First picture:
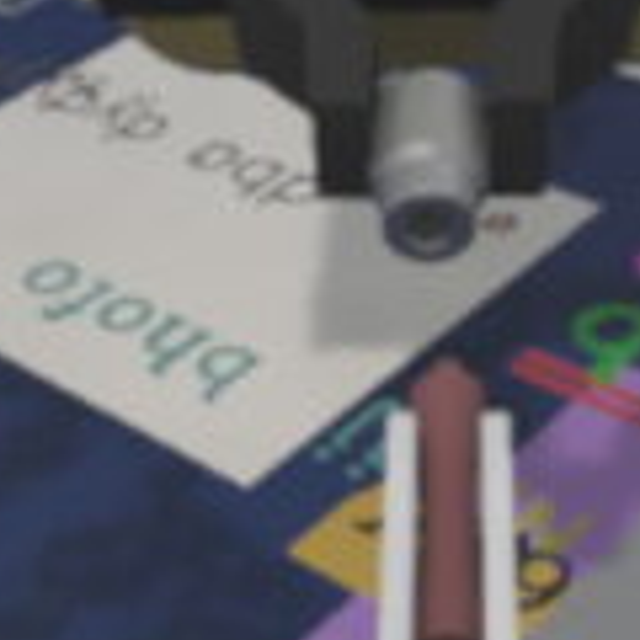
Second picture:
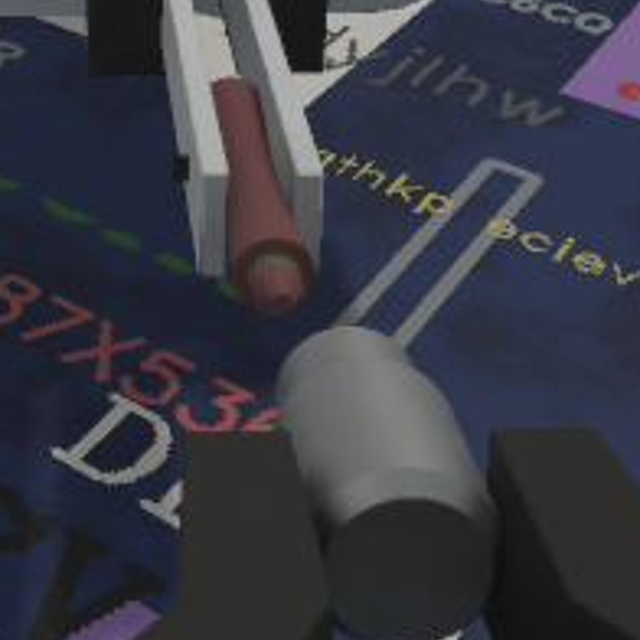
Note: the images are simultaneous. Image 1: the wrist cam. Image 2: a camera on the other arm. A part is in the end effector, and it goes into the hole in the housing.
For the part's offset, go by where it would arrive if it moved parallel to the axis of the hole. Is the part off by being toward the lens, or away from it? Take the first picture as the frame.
Away from the lens, 3.7 mm.
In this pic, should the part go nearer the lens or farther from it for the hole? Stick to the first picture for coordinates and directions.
Nearer
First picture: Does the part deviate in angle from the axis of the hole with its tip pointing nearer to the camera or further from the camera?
further
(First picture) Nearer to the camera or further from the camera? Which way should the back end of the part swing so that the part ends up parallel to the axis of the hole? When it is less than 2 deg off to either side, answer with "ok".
further
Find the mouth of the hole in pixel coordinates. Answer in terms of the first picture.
(428, 228)
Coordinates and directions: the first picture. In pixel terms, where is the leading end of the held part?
(447, 366)
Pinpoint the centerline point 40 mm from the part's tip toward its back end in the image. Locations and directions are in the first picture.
(448, 623)
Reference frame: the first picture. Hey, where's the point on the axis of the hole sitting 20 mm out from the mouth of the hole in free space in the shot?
(427, 340)
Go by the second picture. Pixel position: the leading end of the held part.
(281, 304)
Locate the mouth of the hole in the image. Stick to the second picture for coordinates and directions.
(345, 387)
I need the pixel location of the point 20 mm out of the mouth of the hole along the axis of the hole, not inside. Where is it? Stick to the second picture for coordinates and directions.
(308, 276)
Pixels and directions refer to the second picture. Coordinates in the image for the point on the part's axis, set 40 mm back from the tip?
(234, 125)
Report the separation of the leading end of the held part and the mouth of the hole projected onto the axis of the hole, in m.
0.0209 m
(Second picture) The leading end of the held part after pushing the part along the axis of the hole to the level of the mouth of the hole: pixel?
(316, 424)
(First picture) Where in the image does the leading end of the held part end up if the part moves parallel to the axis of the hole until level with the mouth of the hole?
(448, 250)
